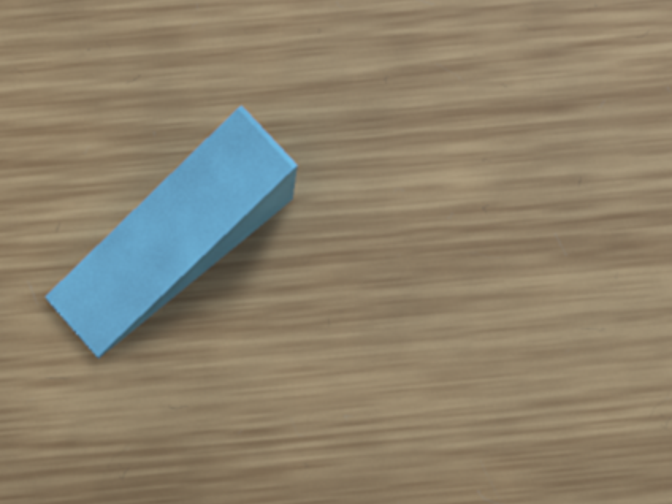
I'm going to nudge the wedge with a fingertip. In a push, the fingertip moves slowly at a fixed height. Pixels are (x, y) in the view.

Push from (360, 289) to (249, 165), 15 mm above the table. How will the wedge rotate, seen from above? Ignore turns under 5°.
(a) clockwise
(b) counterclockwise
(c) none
b
